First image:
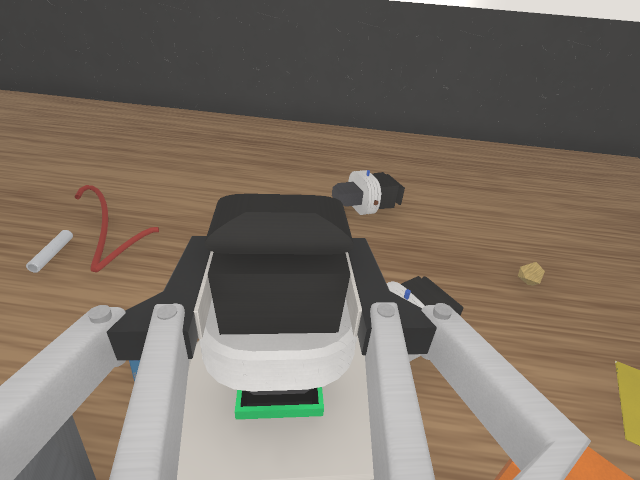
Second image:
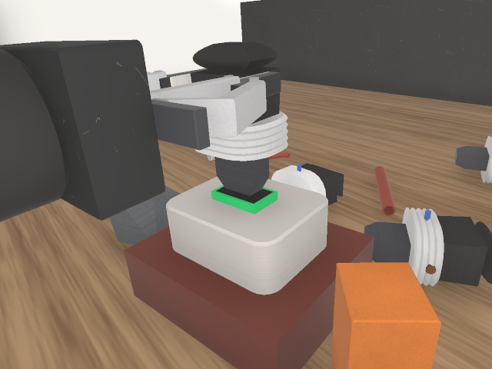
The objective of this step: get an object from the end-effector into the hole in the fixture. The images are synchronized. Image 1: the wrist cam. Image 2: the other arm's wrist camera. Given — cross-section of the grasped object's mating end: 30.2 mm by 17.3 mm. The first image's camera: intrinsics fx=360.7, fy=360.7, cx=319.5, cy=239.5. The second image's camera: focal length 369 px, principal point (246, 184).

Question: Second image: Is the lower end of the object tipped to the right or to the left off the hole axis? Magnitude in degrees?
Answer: 0 degrees

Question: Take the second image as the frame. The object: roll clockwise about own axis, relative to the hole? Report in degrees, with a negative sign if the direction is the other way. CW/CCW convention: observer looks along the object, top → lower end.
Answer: 0
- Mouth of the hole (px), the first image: (280, 384)
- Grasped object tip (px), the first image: (279, 381)
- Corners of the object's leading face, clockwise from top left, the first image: (256, 370), (303, 369), (304, 393), (254, 395)
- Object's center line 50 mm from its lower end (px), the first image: (280, 298)
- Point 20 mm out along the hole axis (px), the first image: (280, 355)
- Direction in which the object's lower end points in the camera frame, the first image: [-0.07, 0.82, 0.56]
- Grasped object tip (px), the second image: (243, 188)
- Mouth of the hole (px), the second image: (244, 191)
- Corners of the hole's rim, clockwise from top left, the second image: (215, 190), (235, 180), (273, 191), (253, 203)
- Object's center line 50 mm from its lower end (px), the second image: (238, 113)
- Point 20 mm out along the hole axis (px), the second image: (242, 162)
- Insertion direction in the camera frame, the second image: [0.06, 0.91, 0.41]
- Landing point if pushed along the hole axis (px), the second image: (243, 191)
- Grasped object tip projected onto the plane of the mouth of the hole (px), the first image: (279, 384)

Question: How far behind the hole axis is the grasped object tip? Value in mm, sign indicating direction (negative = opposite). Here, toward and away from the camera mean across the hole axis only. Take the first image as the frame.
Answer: -0.1
